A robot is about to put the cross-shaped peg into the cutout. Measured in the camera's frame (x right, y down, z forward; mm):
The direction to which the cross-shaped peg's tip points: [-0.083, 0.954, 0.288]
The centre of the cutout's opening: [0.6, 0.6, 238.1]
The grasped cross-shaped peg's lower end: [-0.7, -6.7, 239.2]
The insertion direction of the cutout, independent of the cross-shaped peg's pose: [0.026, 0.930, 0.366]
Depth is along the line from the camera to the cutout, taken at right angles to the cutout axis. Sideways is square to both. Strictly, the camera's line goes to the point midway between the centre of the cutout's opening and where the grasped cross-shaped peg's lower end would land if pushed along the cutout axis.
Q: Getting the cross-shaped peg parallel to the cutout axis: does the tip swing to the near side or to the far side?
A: far side
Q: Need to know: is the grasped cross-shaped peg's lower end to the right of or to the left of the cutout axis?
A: left
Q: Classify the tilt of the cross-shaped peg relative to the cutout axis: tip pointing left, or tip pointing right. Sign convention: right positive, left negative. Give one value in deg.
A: -6.3
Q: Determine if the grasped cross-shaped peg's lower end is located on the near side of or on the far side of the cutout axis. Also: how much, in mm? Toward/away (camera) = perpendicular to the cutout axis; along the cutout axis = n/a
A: far side, 3.7 mm
